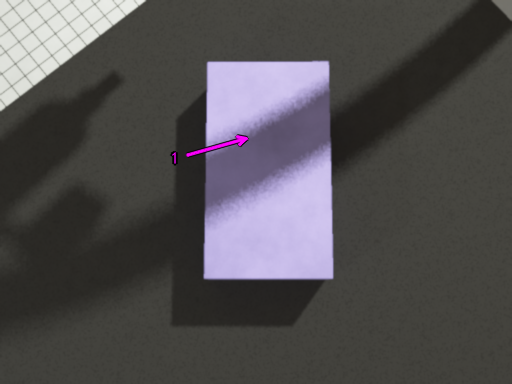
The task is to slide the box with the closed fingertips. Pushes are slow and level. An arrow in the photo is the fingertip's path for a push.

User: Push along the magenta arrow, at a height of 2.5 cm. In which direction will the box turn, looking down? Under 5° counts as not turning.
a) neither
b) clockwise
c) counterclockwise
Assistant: b
